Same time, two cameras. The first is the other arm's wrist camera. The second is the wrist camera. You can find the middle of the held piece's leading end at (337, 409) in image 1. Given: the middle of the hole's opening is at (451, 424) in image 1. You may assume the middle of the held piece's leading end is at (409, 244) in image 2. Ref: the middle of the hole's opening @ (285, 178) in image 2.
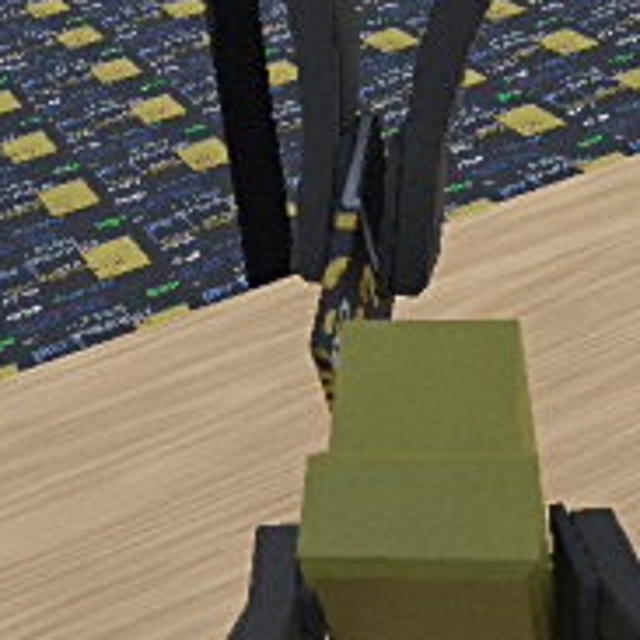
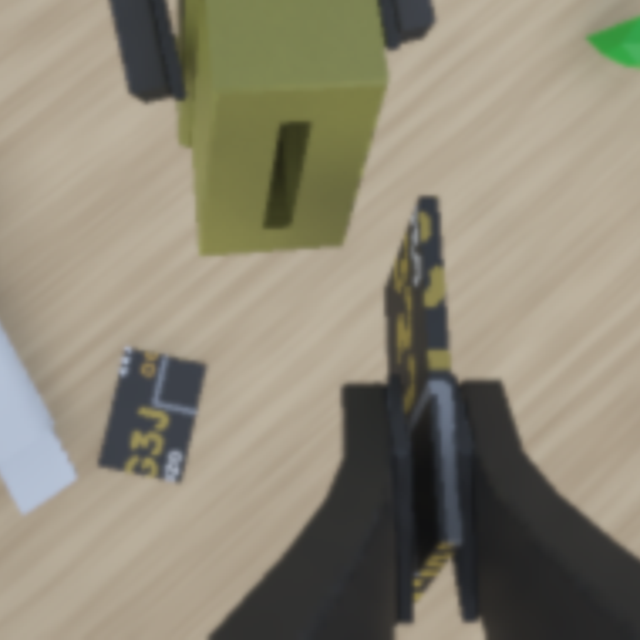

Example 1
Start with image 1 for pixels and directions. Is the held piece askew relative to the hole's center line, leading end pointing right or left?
Left

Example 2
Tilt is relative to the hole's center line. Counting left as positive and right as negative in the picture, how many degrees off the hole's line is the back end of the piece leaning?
-6°

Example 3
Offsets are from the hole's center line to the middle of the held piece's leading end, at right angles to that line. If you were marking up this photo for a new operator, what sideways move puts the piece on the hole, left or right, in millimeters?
Right, 12.0 mm

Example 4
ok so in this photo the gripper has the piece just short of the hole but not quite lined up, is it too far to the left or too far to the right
too far to the left

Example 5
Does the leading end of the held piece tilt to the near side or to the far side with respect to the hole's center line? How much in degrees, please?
Far side, 1°

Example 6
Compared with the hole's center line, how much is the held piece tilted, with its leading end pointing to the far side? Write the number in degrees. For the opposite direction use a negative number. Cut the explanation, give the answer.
1

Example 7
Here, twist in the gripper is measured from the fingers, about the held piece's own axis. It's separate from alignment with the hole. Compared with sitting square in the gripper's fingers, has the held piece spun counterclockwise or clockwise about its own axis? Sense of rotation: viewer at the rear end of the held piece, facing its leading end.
Clockwise

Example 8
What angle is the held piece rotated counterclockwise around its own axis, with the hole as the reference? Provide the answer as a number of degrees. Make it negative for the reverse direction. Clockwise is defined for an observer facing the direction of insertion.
-1

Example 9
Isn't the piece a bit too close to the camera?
No

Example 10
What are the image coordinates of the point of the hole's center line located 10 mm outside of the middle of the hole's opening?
(454, 339)

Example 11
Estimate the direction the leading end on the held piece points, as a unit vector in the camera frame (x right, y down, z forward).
[-0.20, 0.68, -0.70]

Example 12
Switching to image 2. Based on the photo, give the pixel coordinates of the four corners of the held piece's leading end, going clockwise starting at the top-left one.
(418, 194), (439, 195), (402, 288), (383, 287)

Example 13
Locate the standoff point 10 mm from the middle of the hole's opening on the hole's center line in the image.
(295, 271)

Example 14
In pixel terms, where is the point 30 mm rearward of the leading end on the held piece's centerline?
(427, 551)

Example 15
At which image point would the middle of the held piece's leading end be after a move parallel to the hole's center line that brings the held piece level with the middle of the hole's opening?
(402, 196)

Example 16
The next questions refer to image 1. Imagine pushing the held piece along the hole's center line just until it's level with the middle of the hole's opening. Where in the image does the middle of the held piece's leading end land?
(333, 455)
